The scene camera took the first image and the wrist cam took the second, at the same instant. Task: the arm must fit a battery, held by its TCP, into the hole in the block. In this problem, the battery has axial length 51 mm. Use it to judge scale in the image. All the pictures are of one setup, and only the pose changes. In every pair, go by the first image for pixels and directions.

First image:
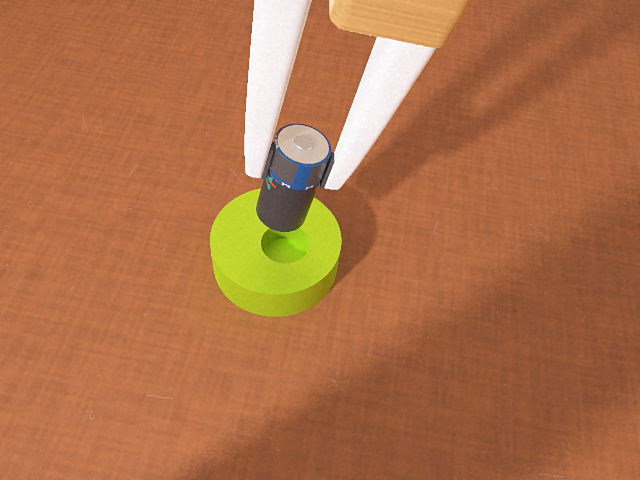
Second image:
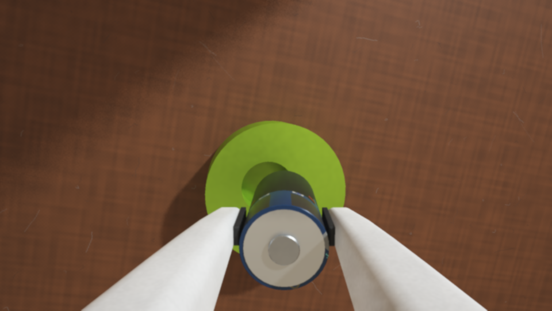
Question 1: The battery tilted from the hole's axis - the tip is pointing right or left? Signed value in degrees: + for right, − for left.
-11

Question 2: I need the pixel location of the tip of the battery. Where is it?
[281, 211]

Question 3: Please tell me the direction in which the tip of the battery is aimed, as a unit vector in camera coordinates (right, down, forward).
[-0.26, 0.57, 0.78]

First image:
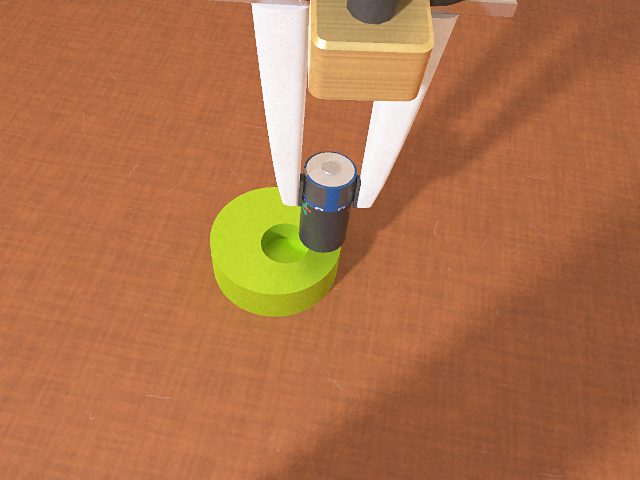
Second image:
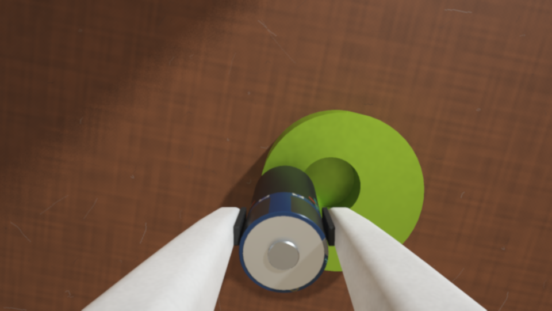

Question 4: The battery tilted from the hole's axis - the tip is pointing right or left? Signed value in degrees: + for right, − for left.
0

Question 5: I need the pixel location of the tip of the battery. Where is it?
[322, 234]

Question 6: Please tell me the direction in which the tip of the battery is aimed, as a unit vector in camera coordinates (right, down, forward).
[-0.08, 0.63, 0.77]

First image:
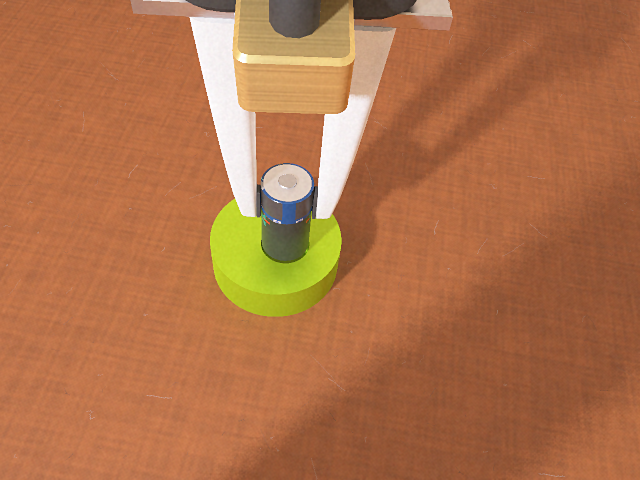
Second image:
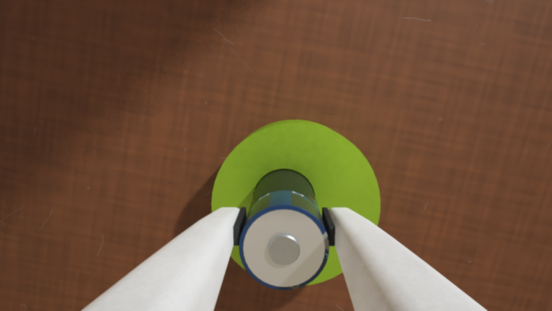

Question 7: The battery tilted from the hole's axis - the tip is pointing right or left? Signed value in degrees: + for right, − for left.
0

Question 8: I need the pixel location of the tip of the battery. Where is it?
[285, 241]

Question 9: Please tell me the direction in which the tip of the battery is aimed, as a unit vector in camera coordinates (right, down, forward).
[-0.08, 0.58, 0.81]

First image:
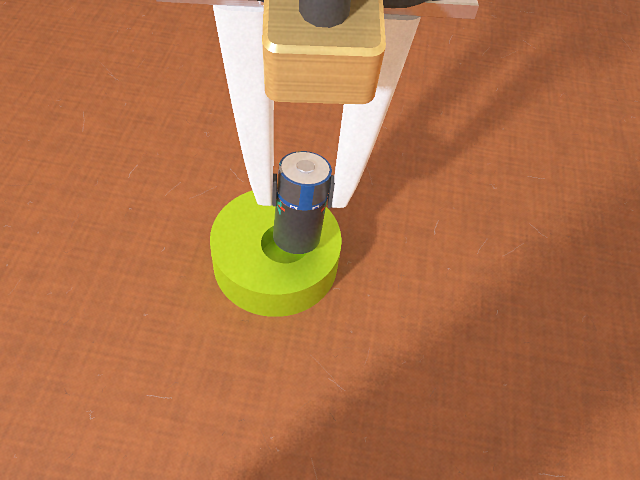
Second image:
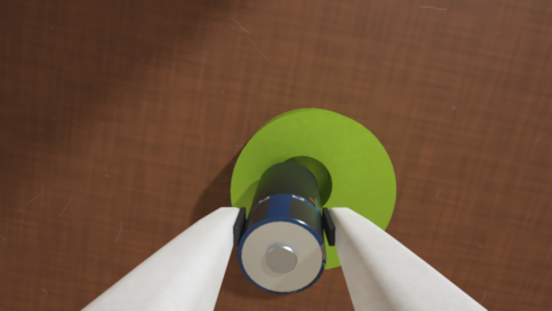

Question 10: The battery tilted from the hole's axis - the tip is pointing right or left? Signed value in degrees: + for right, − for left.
-3

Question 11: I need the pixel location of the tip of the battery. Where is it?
[296, 236]

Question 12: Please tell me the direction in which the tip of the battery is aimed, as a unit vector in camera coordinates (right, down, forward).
[-0.12, 0.67, 0.73]
